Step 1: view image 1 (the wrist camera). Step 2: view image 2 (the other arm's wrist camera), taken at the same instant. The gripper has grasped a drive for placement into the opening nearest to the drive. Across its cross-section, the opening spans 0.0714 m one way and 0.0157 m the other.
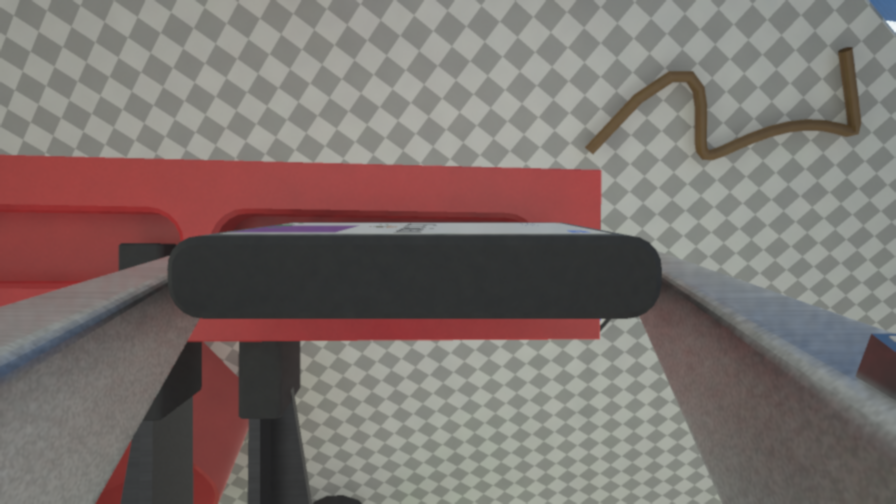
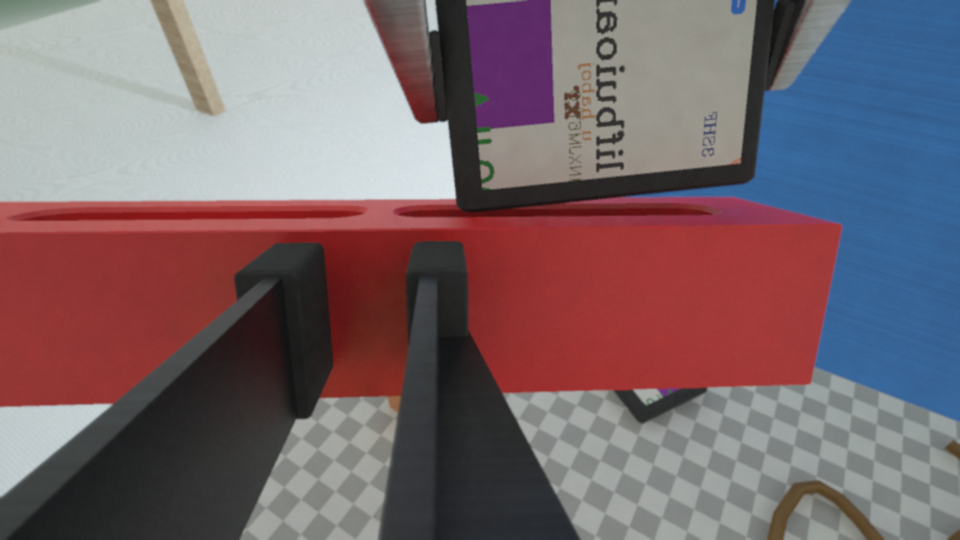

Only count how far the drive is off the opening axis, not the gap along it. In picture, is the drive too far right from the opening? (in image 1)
Yes

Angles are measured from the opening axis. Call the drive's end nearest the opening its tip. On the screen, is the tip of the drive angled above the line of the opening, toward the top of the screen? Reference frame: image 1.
Yes

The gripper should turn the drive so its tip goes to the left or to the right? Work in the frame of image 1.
So the tip goes to the left.

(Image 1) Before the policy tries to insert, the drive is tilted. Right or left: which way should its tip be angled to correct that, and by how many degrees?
Left, 5.5 degrees
